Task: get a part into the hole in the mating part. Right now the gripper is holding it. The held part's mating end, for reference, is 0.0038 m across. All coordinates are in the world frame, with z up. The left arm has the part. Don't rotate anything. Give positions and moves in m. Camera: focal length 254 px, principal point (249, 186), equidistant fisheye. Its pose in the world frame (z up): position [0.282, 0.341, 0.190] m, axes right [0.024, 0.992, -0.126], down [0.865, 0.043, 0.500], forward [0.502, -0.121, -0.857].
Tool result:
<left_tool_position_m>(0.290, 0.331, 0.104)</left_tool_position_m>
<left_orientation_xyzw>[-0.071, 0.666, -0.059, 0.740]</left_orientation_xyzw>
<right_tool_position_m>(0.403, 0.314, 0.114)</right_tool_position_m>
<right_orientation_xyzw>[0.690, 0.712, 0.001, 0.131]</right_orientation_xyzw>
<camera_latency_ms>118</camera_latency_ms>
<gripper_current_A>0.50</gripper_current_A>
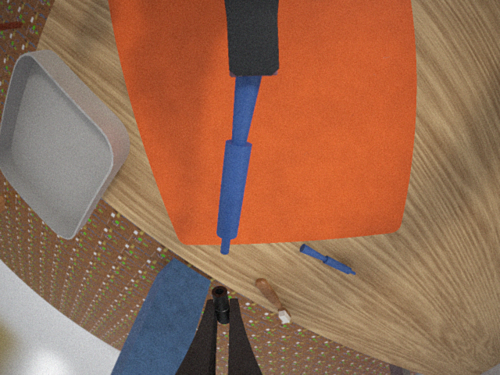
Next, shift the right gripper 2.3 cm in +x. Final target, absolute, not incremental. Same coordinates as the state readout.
(0.426, 0.314, 0.114)

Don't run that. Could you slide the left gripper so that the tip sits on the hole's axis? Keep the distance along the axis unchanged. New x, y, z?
(0.290, 0.326, 0.106)
